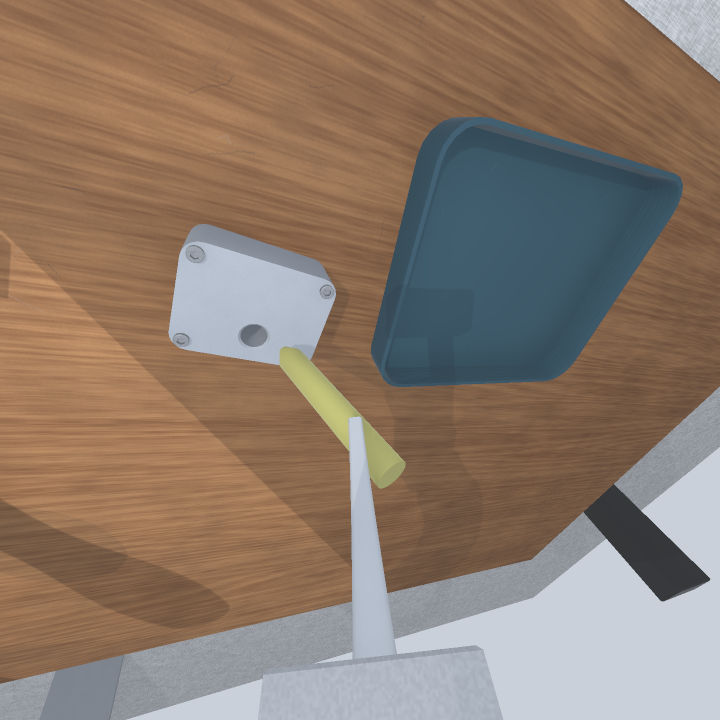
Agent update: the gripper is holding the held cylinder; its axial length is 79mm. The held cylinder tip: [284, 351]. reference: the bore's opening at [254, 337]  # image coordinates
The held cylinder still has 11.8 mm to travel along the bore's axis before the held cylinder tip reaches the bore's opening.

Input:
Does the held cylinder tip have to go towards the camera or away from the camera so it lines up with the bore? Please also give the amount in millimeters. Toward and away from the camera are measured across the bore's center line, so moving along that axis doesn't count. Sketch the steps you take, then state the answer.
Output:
Tip at [284, 351], bore at [254, 337]
Gap along the axis ≈ 11.8 mm
Pushed straight in, it lands at [282, 338]
Its miss has a component of 3.9 px away from the camera
Scale that way ≈ 1.71 px/mm
Offset = 3.9 / 1.71 = 2.3 mm
So: towards, 2.3 mm
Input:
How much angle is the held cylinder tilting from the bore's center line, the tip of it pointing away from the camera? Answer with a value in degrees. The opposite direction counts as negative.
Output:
-3
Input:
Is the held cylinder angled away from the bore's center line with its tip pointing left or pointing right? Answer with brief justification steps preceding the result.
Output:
Tip at [284, 351]
50 mm back along its center line: [342, 418]
If it were straight, that would be at [298, 427]
The difference has a component of 46.5 px right
At about 2.68 px/mm, that's 46.5 / 2.68 = 17.4 mm
Its back end leans asin(17.4 / 50) = 20° that way, so its tip points left
So: left
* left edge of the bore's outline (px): [240, 338]
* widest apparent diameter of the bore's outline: 27 px
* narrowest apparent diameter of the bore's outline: 22 px
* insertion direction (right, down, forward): [-0.28, -0.57, 0.77]
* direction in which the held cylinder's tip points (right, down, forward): [-0.59, -0.53, 0.60]
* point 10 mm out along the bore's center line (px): [254, 348]
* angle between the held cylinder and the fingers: 32°
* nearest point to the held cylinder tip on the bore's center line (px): [254, 350]
